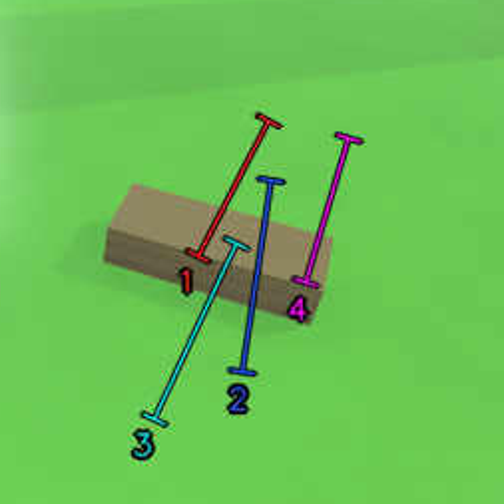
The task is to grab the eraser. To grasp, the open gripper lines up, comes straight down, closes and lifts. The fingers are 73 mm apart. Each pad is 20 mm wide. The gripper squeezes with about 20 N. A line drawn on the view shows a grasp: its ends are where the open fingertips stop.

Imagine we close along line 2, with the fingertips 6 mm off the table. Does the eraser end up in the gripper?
Yes.
